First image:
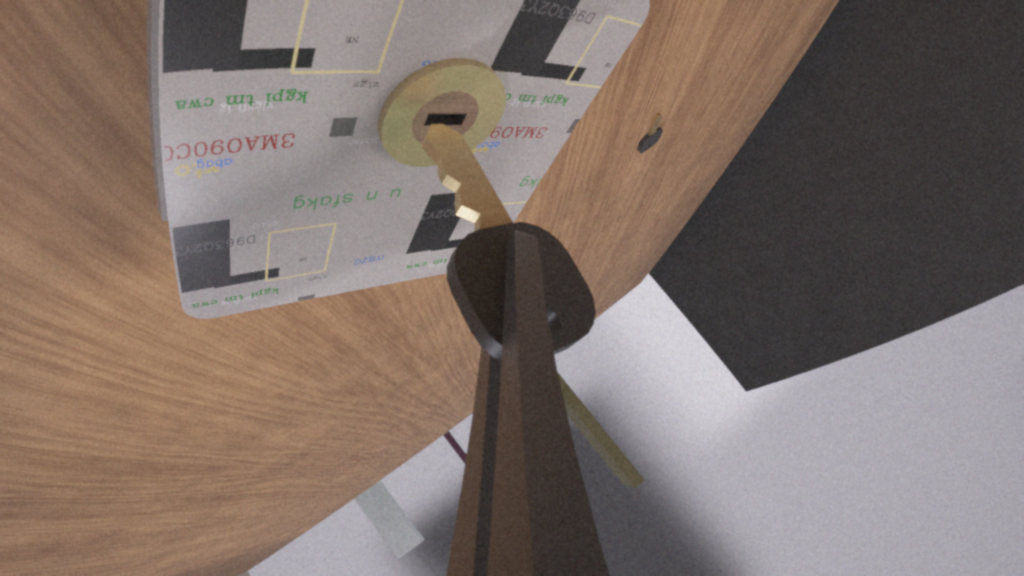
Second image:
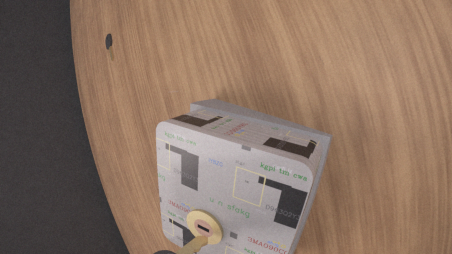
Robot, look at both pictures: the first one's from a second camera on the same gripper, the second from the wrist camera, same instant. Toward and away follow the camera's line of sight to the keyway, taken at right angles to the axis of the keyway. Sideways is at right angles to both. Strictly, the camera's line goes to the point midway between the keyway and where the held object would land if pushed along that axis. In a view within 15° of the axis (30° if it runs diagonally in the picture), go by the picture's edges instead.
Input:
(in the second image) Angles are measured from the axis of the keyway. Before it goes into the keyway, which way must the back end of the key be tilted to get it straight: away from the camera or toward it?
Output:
The back end must be tilted 3° away from the camera.

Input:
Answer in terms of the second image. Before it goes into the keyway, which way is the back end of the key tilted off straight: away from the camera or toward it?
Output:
The back end is tilted 3° toward the camera.
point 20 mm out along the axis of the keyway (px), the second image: (184,247)

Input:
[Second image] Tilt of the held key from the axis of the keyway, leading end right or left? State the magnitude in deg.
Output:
6 degrees right
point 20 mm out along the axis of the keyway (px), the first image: (488,192)
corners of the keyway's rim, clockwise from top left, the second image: (197,223), (209,229), (209,232), (197,227)

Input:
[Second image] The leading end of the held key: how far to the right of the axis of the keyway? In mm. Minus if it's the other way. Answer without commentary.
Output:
5.3
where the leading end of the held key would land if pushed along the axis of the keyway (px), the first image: (425,113)
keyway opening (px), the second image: (203,228)

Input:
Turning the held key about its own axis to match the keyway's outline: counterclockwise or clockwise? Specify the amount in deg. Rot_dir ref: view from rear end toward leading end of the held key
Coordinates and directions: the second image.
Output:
0 degrees
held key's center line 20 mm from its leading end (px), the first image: (482,214)
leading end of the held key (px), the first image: (434,129)
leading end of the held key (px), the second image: (206,237)
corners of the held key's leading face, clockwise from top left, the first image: (430,124), (442,123), (437,133), (426,134)
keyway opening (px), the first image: (445,119)
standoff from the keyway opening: 4.7 mm
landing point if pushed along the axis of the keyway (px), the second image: (210,233)

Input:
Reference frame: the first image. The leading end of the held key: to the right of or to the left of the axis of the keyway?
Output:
left
